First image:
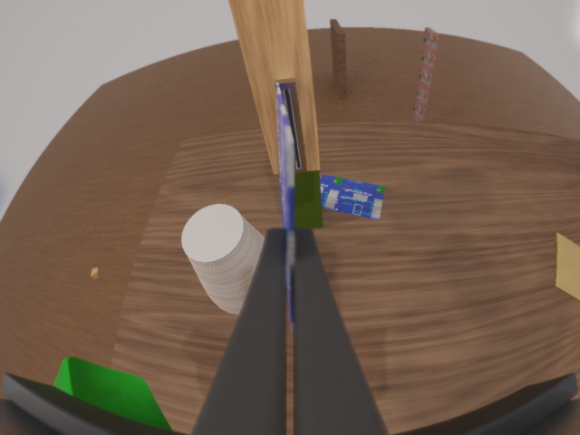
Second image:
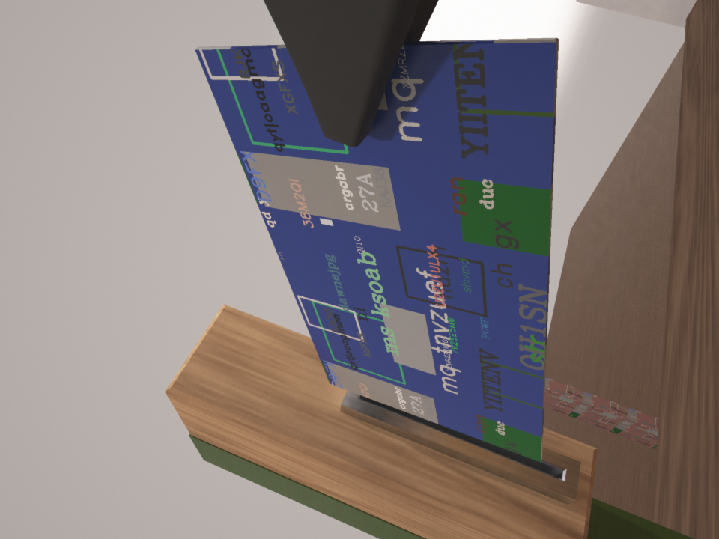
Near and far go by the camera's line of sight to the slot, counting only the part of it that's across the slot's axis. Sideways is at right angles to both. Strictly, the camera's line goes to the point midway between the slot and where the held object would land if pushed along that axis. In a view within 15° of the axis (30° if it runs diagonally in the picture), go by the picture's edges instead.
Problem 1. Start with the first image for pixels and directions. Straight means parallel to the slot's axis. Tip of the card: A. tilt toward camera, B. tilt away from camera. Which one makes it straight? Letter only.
A
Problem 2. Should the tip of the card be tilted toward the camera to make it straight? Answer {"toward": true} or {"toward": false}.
{"toward": true}
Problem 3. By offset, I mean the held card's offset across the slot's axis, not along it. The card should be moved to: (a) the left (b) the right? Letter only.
b
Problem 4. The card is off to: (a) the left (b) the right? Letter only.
a
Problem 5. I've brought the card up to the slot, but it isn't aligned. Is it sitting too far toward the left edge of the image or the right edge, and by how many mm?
The left edge, 8 mm
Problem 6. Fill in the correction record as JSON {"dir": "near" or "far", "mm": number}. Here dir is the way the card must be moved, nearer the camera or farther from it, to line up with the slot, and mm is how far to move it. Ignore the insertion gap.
{"dir": "far", "mm": 9}
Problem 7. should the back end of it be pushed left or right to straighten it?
left
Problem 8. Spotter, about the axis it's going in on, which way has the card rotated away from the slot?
Clockwise
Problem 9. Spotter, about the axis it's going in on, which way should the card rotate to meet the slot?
Counterclockwise
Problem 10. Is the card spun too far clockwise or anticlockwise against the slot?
clockwise
